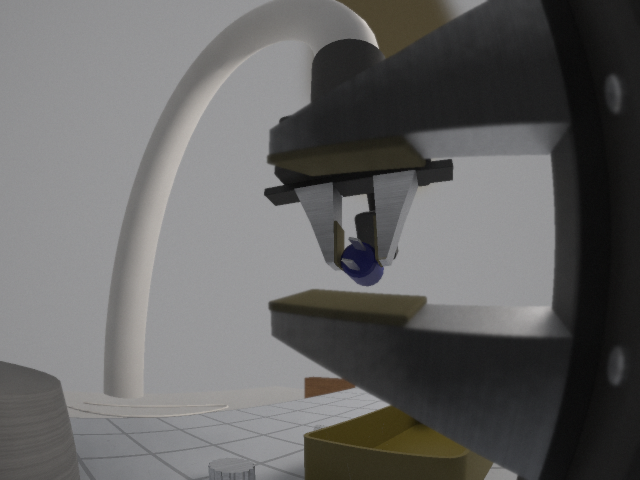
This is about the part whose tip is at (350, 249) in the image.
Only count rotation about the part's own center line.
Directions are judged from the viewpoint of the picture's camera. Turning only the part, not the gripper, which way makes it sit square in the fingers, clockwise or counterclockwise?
Counterclockwise

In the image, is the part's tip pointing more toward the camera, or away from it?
Toward
